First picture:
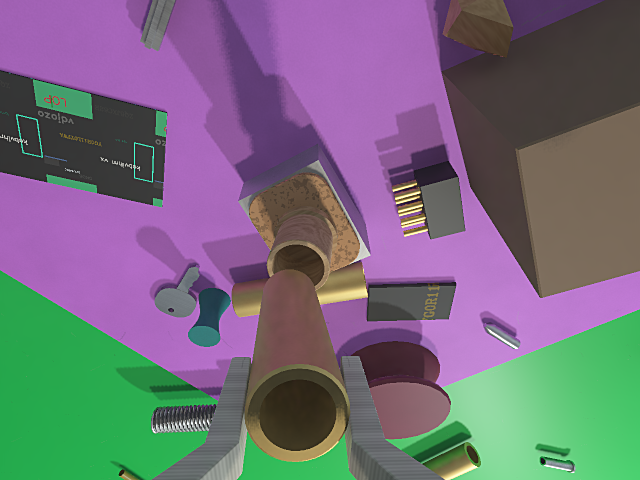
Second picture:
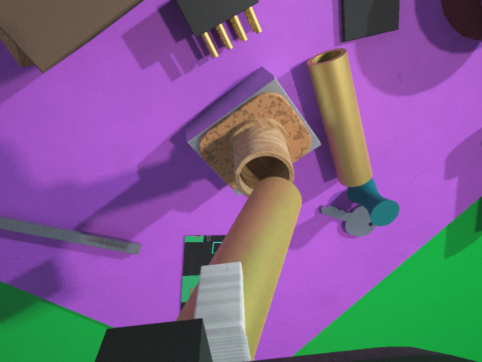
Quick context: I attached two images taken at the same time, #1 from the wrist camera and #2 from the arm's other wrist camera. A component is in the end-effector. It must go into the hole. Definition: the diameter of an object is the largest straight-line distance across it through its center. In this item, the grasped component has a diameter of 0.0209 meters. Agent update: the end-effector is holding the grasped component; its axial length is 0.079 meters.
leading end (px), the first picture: (289, 295)
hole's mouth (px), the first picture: (297, 268)
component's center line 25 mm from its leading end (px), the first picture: (291, 318)
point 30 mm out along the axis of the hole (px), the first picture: (286, 312)
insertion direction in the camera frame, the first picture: [0.10, -0.45, 0.89]
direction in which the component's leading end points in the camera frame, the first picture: [-0.08, -0.14, 0.99]
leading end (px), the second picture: (276, 199)
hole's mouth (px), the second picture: (264, 177)
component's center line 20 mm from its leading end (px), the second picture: (265, 225)
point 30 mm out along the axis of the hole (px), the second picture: (271, 222)
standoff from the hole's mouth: 0.0149 m
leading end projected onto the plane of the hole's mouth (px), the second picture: (272, 179)
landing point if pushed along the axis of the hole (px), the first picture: (294, 274)
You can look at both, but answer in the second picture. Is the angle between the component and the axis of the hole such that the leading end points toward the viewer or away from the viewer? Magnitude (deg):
12° away
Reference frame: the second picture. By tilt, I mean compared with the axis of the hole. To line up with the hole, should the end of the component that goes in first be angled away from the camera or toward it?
toward
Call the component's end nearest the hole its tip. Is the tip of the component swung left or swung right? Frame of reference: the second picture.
It's swung right.
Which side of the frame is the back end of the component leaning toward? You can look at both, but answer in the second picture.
Left
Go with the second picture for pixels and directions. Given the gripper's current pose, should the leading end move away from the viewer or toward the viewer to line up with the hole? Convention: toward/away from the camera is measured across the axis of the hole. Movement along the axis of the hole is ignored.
toward
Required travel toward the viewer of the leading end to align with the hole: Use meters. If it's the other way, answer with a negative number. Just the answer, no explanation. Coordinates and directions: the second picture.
+0.0016
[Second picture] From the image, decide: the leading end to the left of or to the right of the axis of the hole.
right
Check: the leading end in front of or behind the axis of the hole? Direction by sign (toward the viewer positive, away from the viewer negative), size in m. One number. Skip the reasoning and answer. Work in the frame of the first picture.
-0.0037
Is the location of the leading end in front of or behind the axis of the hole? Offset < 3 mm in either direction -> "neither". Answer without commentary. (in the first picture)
behind
